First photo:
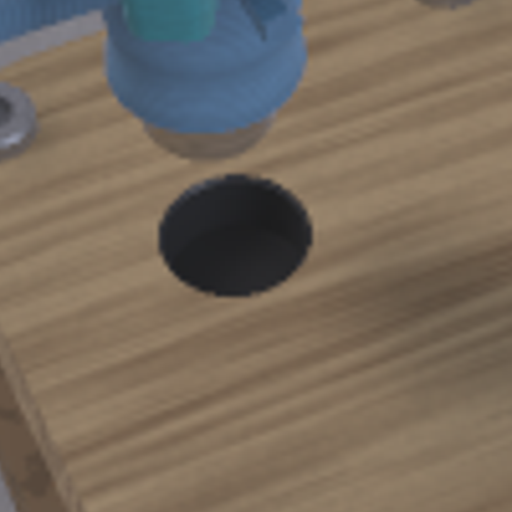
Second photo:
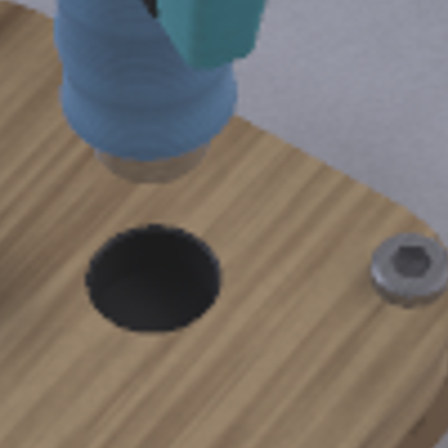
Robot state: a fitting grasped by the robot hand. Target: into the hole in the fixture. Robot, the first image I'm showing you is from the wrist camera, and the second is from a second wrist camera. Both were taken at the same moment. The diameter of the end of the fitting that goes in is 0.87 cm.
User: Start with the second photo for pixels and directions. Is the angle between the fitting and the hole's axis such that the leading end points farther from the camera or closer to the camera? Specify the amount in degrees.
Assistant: 0.0 degrees

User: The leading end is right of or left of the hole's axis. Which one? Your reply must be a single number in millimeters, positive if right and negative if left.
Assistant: +0.5

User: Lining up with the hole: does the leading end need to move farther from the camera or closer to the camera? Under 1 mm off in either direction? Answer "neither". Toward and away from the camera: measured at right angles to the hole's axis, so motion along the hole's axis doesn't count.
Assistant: closer

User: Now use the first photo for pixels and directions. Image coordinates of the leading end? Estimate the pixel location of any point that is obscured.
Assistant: (208, 111)

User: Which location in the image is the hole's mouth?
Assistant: (235, 234)

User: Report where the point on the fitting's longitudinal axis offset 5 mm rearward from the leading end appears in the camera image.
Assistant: (205, 61)

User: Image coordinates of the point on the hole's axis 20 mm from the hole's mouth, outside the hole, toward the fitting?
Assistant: (224, 47)

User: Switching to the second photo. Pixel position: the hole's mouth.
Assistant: (153, 278)

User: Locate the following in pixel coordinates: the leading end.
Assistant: (151, 140)

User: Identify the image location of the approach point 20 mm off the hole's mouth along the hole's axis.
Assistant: (143, 115)

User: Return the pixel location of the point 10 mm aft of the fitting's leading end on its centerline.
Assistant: (146, 50)

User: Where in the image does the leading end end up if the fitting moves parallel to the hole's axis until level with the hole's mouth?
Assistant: (158, 261)

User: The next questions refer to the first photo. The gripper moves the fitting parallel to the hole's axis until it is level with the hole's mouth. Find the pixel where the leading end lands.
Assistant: (217, 249)
